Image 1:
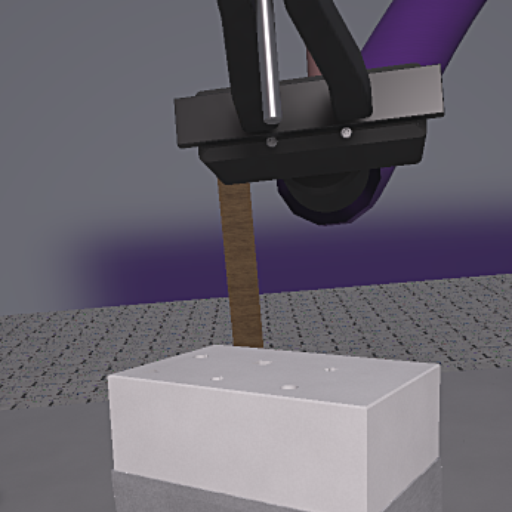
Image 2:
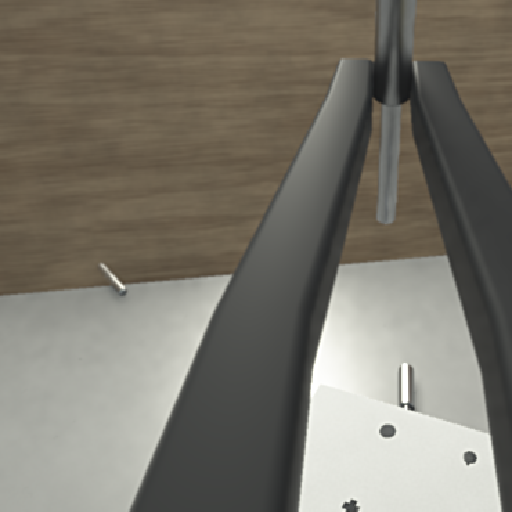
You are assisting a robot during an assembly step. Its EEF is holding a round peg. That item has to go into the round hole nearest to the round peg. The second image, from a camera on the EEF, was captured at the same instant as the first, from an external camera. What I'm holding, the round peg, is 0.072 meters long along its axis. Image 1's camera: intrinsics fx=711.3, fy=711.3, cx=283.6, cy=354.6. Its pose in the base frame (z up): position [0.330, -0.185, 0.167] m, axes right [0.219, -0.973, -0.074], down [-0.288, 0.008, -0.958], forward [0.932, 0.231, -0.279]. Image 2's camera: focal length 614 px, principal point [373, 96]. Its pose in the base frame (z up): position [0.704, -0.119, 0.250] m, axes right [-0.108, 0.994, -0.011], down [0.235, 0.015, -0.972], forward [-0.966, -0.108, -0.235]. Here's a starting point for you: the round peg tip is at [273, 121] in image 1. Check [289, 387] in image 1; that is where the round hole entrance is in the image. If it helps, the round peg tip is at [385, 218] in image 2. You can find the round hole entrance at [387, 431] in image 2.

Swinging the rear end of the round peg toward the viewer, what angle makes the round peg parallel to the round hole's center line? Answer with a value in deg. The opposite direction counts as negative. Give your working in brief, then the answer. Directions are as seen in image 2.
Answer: If it were straight, the round peg would be seen about 60° from end-on
It's seen about 49° from end-on
Its rear end leans 60 - 49 = 11° toward the viewer, so its tip points away from the viewer
Answer: -11
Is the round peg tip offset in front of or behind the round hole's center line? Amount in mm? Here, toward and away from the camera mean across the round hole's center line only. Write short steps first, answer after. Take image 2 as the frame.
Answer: Image 2: tip at [385, 218], round hole at [387, 431]
Image 1: tip at [273, 121], round hole at [289, 387]
Let g be the gap along the axis, d the offset away from image 2's camera, and s the offset to the right in image 2
s ≈ 3.0 mm
In image 2 it looks 53.6 mm out along the axis: 0.68 g + 0.74 d - 0.01 s = 53.6
In image 1 it looks 77.1 mm out along the axis: 0.97 g - 0.24 d + 0.02 s = 77.1
Solving: g = 79.3 mm, d = -0.4 mm
Answer: In front, 0.4 mm
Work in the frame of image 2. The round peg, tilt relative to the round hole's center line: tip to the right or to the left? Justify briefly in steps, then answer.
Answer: Tip at [385, 218]
50 mm back along its center line: [393, 63]
If it were straight, that would be at [377, 50]
The difference has a component of 14.3 px to the right
At about 3.94 px/mm, that's 14.3 / 3.94 = 3.6 mm
Its rear end leans asin(3.6 / 50) = 4° that way, so its tip points to the left
Answer: Left
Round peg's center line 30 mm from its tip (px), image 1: [265, 19]
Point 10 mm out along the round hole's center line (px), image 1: [288, 355]
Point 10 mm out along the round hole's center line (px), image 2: [386, 407]
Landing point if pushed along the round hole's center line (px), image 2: [396, 430]
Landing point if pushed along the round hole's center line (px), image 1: [279, 387]
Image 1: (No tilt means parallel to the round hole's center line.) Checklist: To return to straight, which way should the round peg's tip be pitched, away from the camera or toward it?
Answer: The tip should be pitched 12° away from the camera.
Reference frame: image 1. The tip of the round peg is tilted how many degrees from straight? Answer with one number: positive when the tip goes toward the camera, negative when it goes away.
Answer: +12°
